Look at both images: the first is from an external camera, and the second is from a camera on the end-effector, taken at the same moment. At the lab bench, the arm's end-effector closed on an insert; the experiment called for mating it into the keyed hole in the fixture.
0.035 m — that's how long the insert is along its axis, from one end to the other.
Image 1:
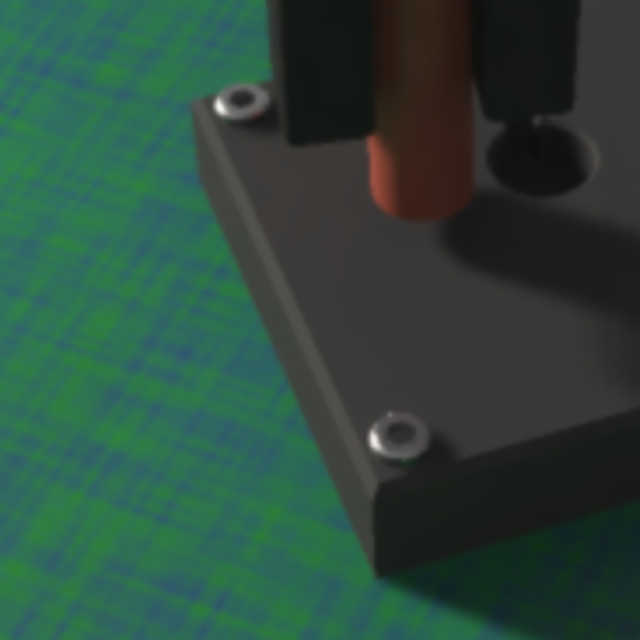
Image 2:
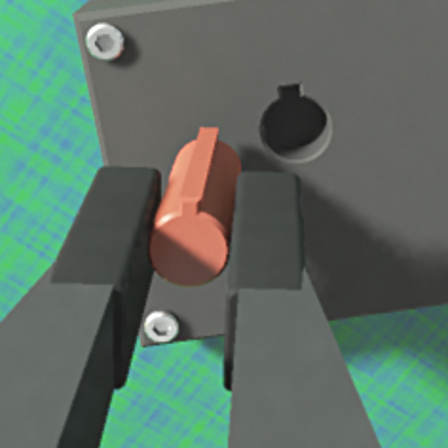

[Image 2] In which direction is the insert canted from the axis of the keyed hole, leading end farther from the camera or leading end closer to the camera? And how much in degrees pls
Farther, 1 degree
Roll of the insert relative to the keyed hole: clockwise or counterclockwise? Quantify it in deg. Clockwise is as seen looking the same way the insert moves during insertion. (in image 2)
Clockwise, 11 degrees
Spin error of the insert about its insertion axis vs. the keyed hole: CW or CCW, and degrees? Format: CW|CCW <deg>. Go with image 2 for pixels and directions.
CW 11
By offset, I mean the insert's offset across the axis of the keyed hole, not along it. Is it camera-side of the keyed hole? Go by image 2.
No.
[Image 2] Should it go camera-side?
Yes.
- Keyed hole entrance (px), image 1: (542,157)
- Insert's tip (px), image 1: (423,189)
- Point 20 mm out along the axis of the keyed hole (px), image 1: (545,35)
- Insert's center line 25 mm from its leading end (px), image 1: (417,29)
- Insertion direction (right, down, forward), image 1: [0.08, 0.70, 0.71]
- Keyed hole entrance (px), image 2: (295,129)
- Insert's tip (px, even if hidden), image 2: (208,168)
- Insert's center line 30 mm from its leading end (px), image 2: (191,236)
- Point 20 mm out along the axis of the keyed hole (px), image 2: (298,167)
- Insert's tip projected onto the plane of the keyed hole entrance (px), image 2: (210,160)
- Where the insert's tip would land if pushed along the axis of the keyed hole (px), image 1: (423,214)
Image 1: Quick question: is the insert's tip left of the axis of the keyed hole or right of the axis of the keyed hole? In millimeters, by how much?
Left, 14.4 mm
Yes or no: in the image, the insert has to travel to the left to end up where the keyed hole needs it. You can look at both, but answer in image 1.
No
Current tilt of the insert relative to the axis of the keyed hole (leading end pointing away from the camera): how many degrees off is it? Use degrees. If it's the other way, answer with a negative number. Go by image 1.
-1
